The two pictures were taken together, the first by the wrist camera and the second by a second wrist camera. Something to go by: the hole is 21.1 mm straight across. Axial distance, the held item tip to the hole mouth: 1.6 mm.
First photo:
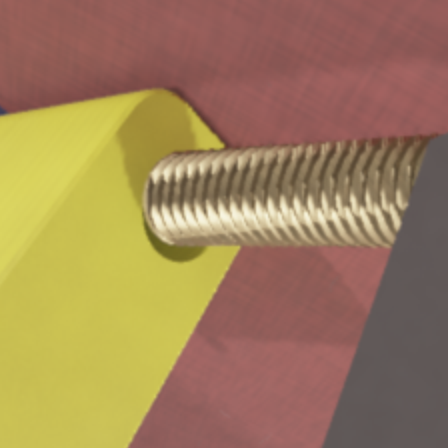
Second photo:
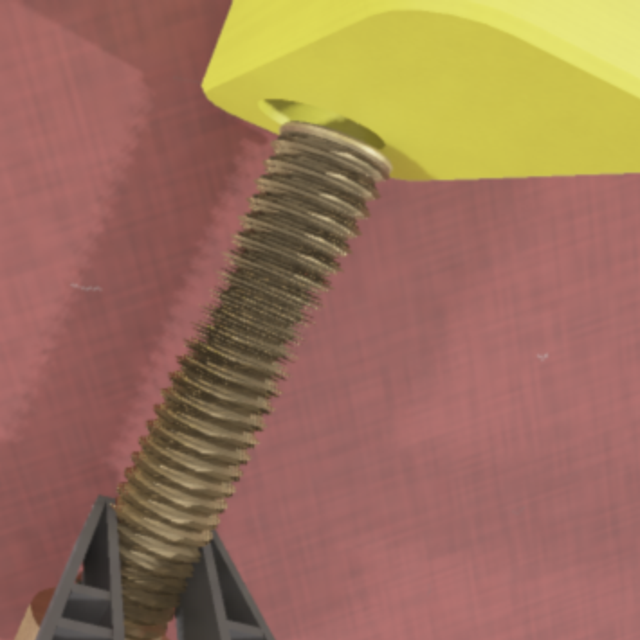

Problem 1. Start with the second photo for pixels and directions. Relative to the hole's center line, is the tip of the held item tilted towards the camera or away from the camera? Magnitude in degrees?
1° away
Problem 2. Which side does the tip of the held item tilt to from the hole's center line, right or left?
Right
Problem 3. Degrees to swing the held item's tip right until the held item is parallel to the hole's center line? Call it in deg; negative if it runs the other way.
-3
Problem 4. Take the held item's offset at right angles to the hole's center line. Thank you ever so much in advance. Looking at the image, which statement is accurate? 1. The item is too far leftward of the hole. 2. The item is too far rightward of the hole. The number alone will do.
2
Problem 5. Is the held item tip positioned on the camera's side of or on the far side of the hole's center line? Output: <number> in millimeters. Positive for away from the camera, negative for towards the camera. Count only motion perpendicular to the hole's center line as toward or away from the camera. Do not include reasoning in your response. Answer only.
+2.0
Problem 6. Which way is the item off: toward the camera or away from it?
Away from the camera, 2.0 mm.
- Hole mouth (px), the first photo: (183, 212)
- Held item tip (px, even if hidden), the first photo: (178, 197)
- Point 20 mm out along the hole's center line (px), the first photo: (249, 208)
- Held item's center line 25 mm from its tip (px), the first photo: (266, 195)
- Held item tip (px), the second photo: (336, 145)
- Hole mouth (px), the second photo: (320, 125)
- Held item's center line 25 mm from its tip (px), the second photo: (268, 289)
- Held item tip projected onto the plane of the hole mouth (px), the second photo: (340, 135)
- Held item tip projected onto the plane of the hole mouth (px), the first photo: (173, 198)
